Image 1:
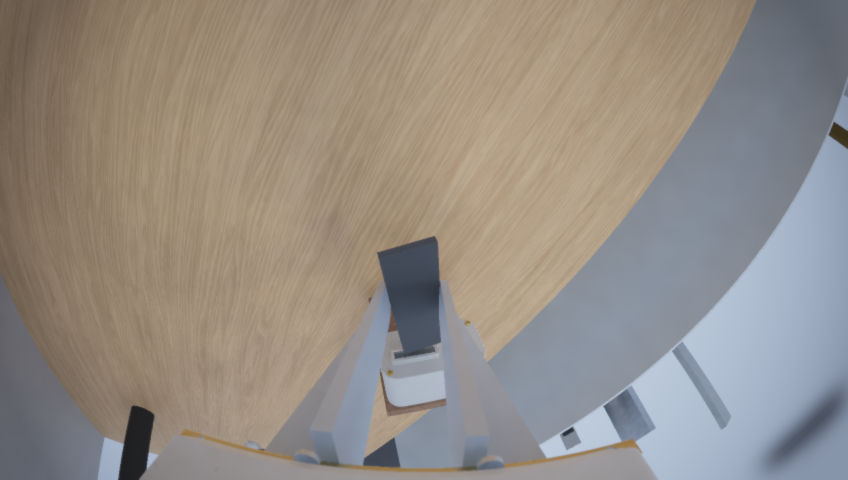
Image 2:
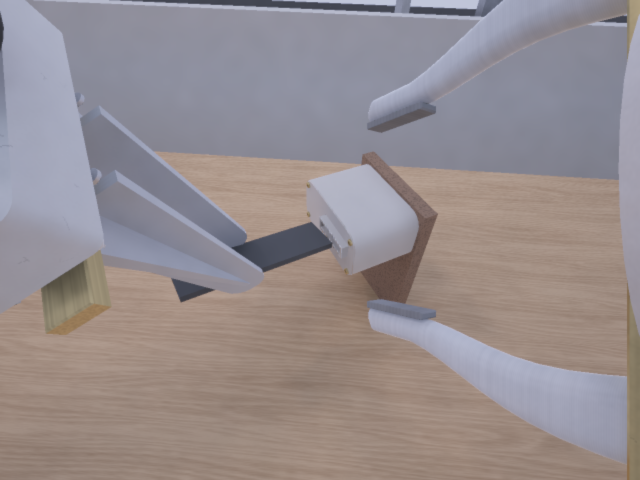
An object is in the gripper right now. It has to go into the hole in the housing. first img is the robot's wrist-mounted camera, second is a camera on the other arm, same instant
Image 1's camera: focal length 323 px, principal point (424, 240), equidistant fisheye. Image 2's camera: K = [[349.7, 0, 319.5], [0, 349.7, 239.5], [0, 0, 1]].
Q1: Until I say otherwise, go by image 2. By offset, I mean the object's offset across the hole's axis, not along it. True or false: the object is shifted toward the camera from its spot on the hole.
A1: False

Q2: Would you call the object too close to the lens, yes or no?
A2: No

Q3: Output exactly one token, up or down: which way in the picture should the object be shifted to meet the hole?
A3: down

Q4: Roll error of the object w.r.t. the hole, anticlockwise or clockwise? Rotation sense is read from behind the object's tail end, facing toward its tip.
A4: Anticlockwise

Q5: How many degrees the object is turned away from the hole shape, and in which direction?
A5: 6° counterclockwise

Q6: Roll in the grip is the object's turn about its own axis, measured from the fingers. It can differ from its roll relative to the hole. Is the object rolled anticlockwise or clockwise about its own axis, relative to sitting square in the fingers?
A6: Anticlockwise

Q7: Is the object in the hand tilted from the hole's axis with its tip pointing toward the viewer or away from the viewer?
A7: Away

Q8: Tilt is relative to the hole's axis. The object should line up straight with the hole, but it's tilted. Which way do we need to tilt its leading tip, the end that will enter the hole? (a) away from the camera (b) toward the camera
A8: b

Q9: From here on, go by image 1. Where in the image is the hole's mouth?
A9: (414, 351)

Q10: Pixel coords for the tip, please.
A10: (422, 345)

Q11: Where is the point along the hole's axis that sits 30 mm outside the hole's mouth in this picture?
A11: (413, 325)

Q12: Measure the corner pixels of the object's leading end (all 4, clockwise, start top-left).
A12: (402, 349), (439, 337), (441, 342), (404, 354)

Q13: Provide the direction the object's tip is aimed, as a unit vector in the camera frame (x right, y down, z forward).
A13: [0.06, 0.69, 0.72]

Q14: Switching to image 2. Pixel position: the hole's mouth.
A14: (329, 237)

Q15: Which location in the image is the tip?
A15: (321, 234)

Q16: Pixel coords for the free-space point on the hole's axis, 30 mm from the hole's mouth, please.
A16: (287, 251)

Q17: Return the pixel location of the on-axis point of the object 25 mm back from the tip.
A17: (288, 245)

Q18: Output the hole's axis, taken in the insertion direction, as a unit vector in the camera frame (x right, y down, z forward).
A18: [0.90, -0.31, 0.31]

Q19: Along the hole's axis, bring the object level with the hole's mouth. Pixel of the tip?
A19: (325, 232)

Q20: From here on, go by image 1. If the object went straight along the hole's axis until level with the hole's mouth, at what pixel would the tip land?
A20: (422, 348)

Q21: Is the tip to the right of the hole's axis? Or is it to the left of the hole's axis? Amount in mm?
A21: Right, 5.4 mm

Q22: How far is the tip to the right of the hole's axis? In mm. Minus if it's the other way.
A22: 5.4
